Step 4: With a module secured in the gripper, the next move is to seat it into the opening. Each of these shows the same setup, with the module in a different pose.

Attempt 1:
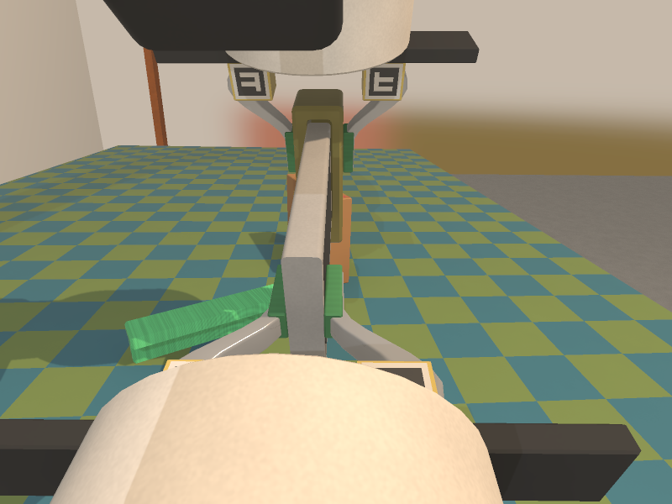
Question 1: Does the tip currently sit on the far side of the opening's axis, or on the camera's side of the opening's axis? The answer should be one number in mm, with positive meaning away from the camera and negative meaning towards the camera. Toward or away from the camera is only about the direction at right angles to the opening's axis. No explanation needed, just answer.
0.0
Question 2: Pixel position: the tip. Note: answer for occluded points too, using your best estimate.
[320, 176]

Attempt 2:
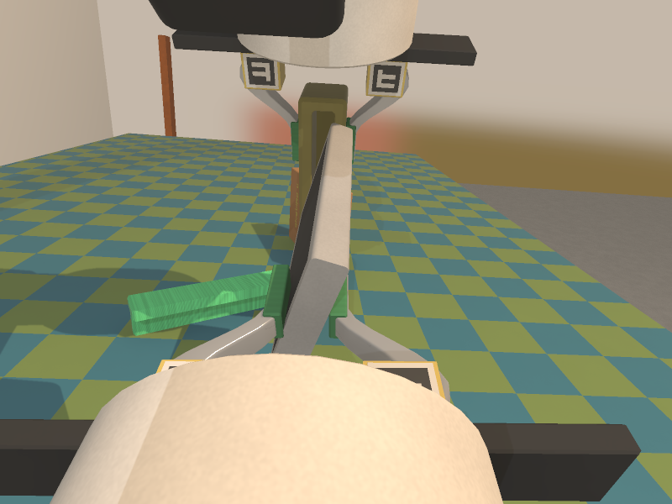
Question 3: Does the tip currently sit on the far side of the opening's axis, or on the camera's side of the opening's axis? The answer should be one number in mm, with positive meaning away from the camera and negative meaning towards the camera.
-0.9
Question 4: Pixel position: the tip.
[325, 175]

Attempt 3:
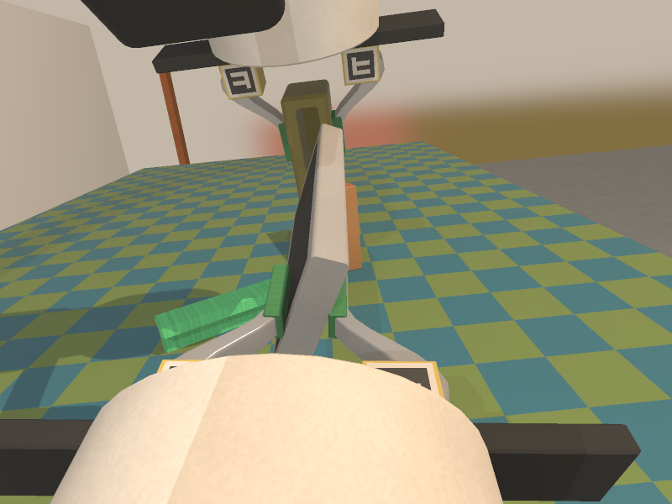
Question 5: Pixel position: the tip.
[317, 176]
